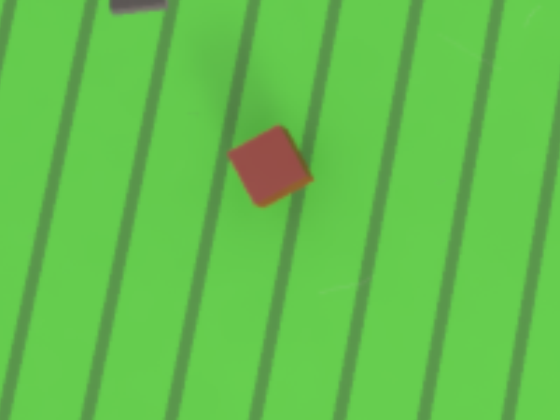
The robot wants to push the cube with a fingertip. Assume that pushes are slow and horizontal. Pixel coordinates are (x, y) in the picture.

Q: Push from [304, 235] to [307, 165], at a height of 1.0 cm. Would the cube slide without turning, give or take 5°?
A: No.

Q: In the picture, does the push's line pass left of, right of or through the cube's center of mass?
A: Right of it

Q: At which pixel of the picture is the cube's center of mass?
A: [271, 166]

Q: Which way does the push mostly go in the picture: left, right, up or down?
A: up
